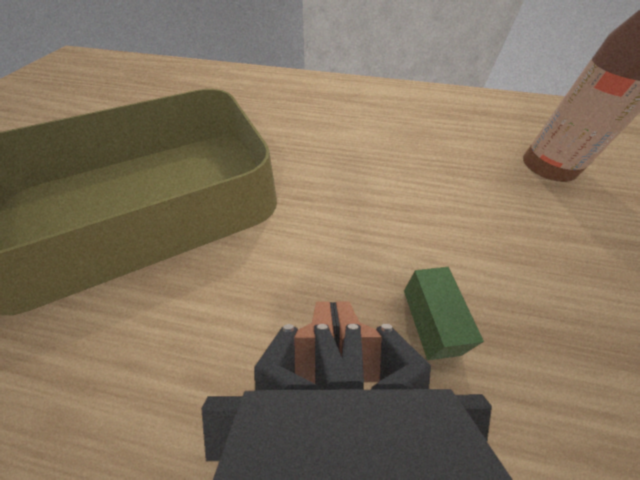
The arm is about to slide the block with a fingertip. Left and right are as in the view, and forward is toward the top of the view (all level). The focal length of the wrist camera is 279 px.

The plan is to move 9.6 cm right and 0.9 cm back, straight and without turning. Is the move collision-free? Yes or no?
No

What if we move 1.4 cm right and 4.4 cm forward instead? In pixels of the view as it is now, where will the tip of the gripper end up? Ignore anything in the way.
(351, 256)
